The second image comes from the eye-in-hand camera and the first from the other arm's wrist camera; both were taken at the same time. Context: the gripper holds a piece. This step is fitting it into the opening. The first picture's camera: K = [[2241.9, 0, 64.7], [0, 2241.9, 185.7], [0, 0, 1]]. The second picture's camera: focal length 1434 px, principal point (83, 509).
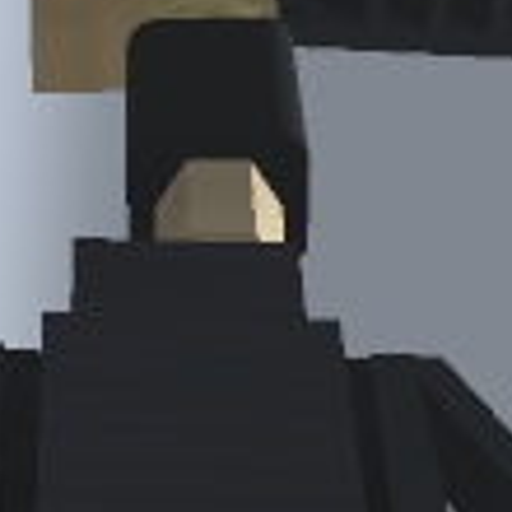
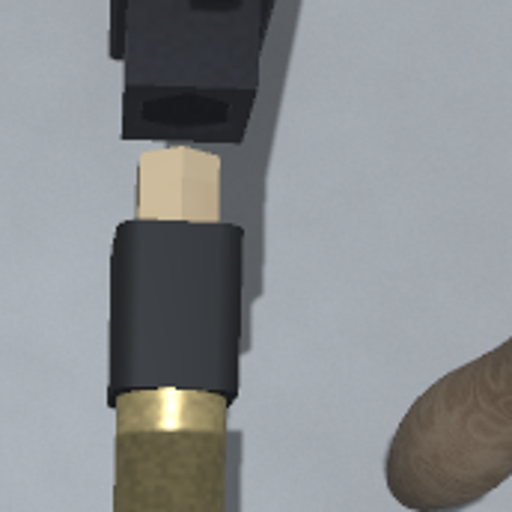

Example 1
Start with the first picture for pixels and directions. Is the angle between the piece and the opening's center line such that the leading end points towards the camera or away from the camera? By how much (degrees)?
0 degrees
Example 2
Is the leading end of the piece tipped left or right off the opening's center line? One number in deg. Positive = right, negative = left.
0
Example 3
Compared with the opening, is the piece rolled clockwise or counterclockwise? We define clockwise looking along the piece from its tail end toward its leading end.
Clockwise
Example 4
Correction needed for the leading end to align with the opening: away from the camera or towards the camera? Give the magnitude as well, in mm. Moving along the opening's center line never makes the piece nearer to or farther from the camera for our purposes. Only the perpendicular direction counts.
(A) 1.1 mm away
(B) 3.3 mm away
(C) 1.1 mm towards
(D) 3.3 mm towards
C
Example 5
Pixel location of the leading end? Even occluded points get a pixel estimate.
(222, 276)
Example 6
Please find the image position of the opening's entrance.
(180, 319)
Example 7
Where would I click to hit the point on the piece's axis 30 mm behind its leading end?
(205, 19)
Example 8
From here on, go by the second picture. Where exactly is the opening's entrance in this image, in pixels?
(186, 115)
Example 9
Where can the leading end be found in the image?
(177, 161)
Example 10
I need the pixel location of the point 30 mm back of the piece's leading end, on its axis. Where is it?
(168, 498)
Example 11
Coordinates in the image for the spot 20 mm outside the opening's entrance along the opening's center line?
(179, 331)
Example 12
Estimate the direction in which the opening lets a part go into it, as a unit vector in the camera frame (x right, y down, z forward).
[0.04, -0.99, 0.11]
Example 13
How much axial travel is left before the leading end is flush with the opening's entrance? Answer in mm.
5.4 mm
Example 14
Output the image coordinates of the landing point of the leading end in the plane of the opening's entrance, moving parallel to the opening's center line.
(179, 103)
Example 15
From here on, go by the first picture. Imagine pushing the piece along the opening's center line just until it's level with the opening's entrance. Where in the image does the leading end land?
(226, 331)
